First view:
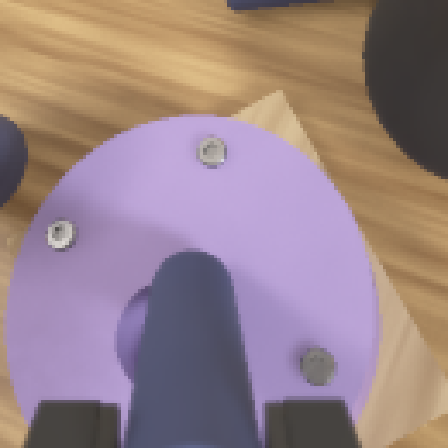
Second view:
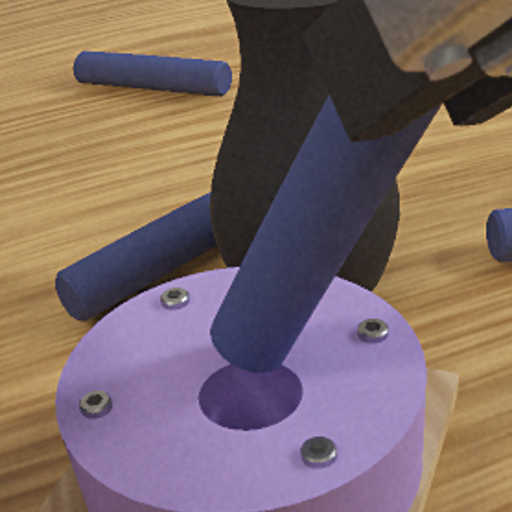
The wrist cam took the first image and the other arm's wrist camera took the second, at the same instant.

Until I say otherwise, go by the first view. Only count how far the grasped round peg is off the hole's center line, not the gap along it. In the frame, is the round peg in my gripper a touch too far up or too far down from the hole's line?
up

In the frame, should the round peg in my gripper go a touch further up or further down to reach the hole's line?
down

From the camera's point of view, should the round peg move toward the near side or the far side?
Toward the far side.

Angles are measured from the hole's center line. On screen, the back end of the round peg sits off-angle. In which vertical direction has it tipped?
Down

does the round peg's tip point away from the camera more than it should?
yes
